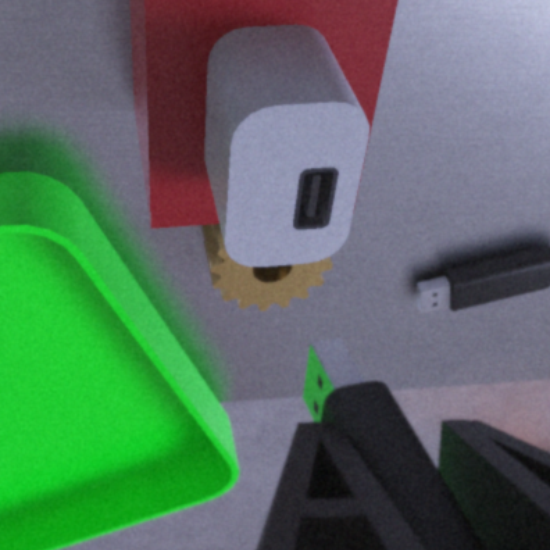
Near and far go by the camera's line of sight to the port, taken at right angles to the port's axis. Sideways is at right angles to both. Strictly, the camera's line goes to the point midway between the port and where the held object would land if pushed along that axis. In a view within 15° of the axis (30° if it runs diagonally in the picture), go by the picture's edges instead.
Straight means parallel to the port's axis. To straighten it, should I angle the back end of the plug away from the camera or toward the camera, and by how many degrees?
Away from the camera, 3 degrees
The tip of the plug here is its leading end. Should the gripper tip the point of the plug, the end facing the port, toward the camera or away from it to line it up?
Toward the camera
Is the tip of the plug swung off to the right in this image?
No.
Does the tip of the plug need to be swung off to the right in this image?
Yes.
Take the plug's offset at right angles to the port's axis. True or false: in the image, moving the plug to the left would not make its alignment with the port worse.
False
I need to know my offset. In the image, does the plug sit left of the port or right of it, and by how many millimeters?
Left of it, 8.0 mm
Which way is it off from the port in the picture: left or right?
Left
